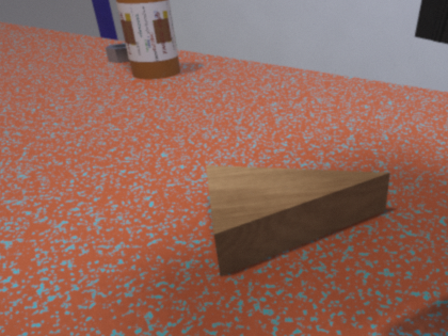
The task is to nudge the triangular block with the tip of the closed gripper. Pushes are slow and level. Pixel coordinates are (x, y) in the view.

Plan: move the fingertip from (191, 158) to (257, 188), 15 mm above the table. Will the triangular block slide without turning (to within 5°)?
No
